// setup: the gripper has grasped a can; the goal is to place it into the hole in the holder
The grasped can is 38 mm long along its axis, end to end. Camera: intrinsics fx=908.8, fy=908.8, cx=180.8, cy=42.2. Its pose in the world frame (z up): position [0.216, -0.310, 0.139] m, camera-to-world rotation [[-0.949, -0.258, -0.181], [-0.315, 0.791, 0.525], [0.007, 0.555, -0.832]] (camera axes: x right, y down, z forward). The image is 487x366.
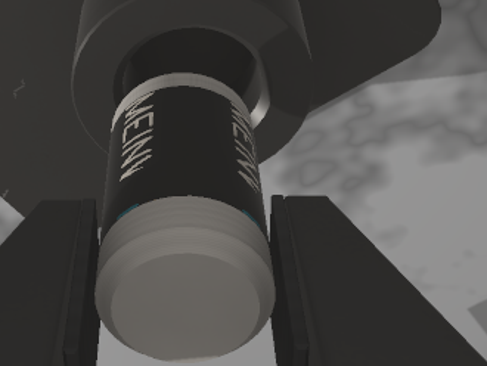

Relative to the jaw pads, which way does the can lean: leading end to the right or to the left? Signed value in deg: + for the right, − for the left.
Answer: 0.0
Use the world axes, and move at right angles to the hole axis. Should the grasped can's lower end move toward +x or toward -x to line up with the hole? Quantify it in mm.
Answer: 1.7 mm -x
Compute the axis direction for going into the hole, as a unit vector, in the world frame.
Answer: [0.00, 0.00, -1.00]
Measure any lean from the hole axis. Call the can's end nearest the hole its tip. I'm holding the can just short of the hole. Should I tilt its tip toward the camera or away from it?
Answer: Toward the camera.
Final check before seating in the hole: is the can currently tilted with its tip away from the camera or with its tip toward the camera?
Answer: It is tilted with its tip 5.2° away from the camera.
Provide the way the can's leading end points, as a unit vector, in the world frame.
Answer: [-0.03, 0.09, -1.00]
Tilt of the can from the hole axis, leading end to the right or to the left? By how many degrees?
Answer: 0.2° left
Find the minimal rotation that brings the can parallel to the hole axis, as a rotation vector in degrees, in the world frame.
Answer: [-5, -2, 0]
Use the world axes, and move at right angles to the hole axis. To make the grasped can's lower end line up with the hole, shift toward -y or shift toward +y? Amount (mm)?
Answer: 0.6 mm -y
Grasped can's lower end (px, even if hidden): (182,126)
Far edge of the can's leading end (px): (183,171)
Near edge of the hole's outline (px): (191,32)
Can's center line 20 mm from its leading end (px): (183,210)
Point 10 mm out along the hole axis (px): (193,131)
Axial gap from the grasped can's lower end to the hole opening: 8.6 mm
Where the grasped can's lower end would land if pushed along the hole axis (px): (181,91)
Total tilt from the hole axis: 5.2°
